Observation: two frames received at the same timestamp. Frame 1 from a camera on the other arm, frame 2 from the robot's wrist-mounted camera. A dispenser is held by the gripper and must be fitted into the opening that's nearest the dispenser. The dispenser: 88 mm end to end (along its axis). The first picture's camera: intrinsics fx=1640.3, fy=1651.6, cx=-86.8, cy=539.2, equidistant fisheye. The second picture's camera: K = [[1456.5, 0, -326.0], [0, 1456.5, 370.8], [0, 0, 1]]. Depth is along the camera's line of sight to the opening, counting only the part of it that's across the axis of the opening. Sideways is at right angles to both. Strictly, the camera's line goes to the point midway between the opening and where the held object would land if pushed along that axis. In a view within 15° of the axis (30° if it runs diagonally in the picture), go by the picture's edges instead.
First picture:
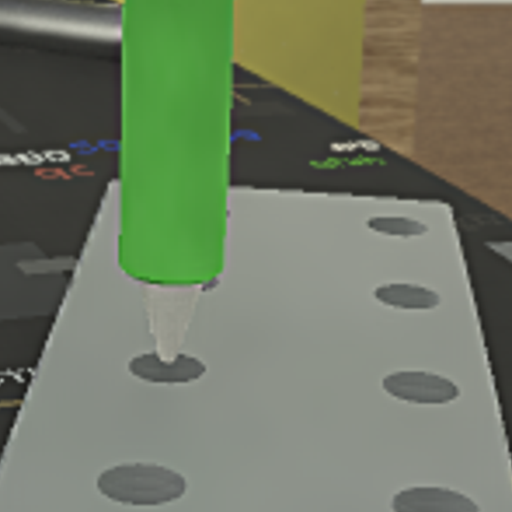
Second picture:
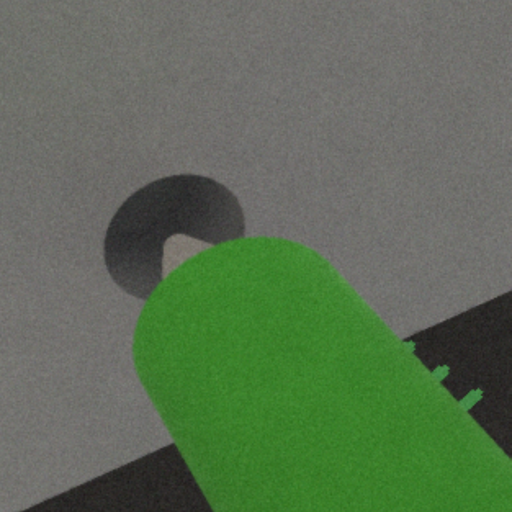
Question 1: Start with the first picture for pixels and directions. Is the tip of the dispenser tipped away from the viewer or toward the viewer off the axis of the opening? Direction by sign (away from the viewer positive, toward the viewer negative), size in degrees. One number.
-1
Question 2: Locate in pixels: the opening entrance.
(166, 367)
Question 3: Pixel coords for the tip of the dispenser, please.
(167, 359)
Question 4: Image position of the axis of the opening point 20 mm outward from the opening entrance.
(170, 250)
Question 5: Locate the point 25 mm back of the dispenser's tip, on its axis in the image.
(173, 211)
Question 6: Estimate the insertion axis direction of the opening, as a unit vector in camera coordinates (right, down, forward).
[0.03, 0.87, 0.49]
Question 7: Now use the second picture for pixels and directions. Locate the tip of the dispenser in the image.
(176, 246)
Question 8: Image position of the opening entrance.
(174, 239)
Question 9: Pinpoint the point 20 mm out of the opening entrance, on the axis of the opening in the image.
(256, 347)
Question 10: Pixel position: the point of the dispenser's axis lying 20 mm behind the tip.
(256, 357)
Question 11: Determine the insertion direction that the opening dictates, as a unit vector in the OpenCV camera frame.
[-0.02, -0.49, 0.87]
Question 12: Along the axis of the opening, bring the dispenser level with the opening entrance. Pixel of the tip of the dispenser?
(172, 239)
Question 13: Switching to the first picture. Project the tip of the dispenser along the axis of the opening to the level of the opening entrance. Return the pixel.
(167, 367)
